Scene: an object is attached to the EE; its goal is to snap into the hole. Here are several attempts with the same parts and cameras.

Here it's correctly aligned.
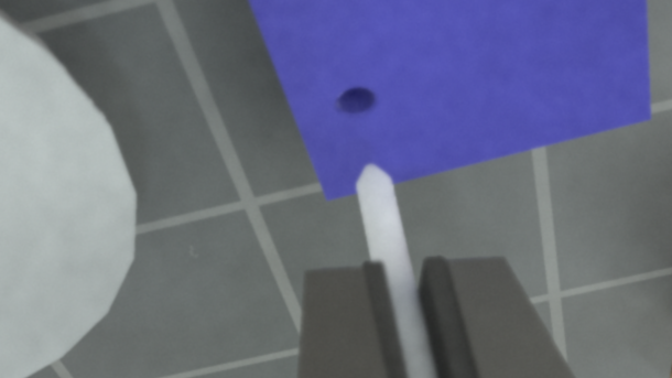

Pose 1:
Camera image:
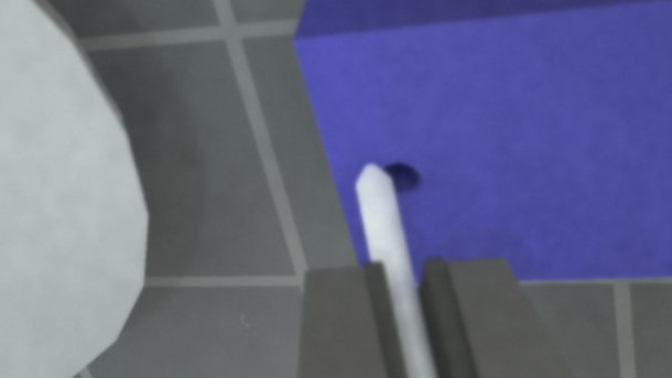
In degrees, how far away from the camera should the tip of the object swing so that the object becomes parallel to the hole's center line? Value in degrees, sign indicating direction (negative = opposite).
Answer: 7

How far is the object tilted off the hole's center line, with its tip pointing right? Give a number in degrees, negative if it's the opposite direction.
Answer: -18

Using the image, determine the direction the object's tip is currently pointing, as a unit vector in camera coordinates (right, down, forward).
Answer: [-0.08, -0.72, 0.69]

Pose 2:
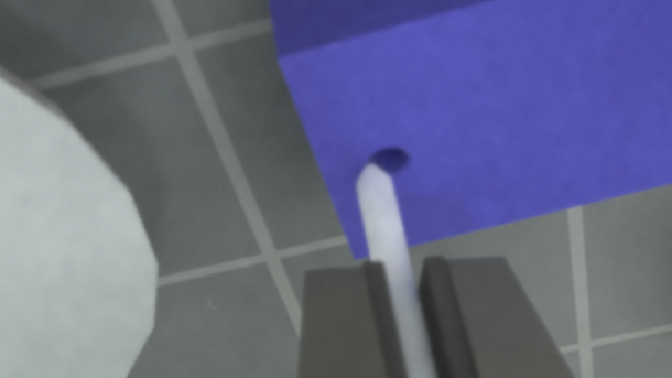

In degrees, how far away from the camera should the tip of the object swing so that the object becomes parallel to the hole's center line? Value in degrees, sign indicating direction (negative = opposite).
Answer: 0

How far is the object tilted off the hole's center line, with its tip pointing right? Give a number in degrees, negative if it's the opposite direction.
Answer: 0

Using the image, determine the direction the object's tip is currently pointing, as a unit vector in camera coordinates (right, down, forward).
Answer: [-0.08, -0.72, 0.69]
